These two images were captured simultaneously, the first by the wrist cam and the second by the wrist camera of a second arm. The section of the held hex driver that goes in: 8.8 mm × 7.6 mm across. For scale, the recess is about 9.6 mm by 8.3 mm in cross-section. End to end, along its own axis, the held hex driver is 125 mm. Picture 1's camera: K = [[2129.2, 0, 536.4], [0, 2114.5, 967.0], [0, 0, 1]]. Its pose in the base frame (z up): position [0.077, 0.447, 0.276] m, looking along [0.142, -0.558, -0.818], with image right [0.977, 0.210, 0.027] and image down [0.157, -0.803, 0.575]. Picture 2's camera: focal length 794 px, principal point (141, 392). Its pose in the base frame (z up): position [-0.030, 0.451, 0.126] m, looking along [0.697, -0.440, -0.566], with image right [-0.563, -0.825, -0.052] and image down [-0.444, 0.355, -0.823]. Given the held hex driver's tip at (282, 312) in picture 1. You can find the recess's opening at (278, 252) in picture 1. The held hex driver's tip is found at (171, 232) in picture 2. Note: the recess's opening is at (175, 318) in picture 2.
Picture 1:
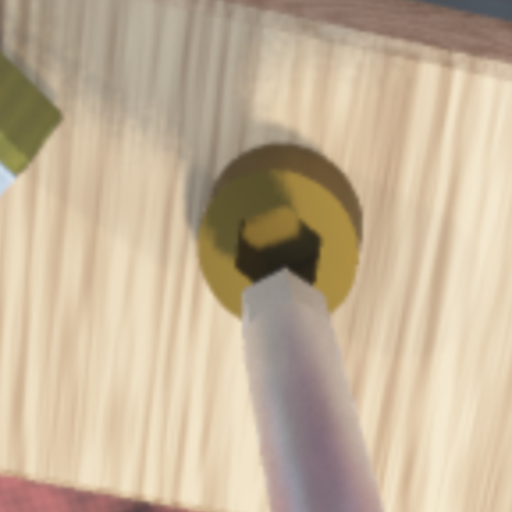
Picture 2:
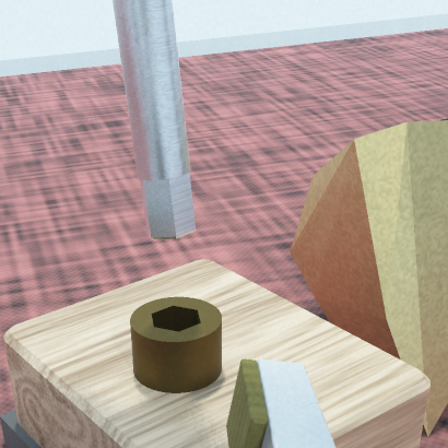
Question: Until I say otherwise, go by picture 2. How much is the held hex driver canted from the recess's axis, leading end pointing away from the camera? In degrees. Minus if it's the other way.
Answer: -7
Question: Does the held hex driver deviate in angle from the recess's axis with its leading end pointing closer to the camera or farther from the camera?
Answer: Closer
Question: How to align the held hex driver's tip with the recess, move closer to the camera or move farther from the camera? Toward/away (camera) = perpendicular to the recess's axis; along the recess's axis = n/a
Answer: Closer
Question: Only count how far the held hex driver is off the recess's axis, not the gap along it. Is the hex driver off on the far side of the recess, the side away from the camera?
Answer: Yes
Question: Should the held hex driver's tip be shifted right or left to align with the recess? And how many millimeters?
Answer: 0.3 mm right
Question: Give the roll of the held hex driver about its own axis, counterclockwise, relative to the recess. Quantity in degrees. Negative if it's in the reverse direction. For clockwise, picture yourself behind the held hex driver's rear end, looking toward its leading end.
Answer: +5
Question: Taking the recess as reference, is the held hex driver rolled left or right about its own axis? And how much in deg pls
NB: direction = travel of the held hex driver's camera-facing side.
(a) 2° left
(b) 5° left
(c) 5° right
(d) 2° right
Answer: c
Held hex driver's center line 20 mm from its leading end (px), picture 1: (299, 388)
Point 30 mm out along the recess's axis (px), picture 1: (253, 351)
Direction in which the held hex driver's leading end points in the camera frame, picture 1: [-0.17, -0.59, 0.79]
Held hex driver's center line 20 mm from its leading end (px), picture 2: (155, 109)
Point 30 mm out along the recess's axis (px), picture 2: (170, 150)
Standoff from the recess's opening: 15.4 mm
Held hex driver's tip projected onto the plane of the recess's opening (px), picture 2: (174, 313)
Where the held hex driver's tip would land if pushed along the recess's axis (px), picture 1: (293, 264)
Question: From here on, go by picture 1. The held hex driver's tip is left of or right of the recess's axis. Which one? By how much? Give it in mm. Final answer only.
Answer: 1.7 mm right
